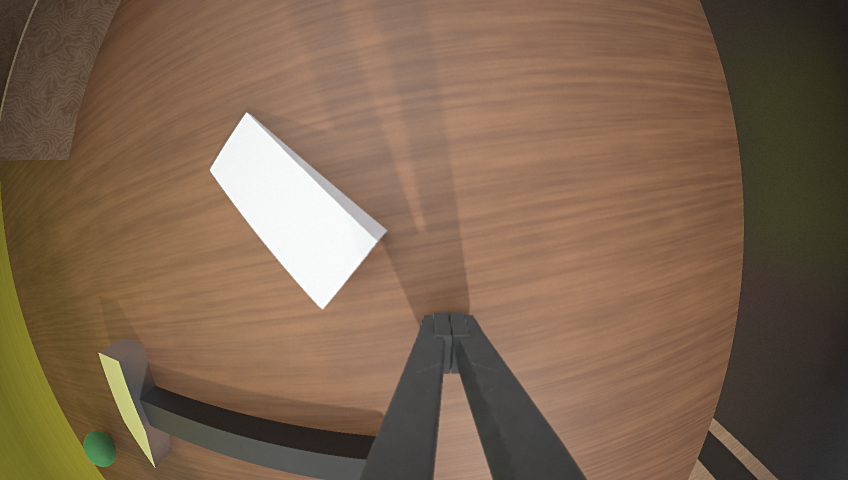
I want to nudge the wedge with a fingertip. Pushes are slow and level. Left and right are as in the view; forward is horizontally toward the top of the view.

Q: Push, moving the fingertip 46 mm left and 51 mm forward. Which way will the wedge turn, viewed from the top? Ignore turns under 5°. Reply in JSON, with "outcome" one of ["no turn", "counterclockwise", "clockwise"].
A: {"outcome": "counterclockwise"}
